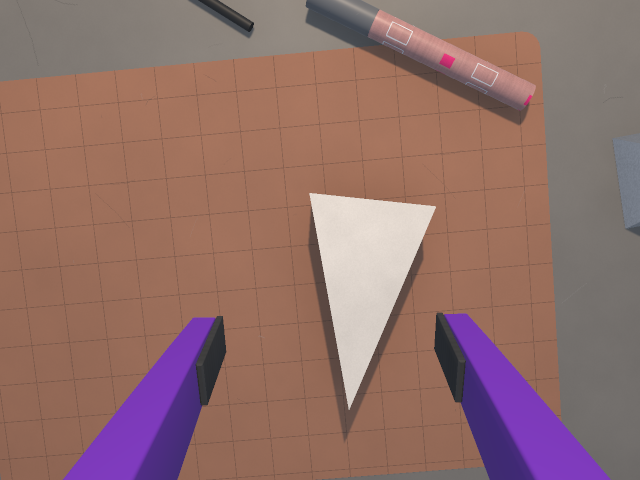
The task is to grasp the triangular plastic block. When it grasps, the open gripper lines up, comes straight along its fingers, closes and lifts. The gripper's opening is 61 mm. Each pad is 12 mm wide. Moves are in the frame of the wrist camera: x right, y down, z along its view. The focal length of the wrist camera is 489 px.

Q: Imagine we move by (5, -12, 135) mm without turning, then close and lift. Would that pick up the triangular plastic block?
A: No.

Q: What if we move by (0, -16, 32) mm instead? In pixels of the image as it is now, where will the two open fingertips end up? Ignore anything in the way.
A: (242, 270) and (413, 267)

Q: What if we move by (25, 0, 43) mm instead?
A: (313, 311) and (474, 309)

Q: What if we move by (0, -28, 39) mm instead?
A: (245, 239) and (409, 236)

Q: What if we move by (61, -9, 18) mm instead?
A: (420, 297) and (607, 294)

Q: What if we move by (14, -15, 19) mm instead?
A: (278, 278) and (464, 275)

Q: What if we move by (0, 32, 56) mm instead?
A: (251, 386) and (402, 384)

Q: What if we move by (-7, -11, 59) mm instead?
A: (236, 280) and (384, 278)

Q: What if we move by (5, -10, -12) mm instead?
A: (233, 306) and (462, 302)
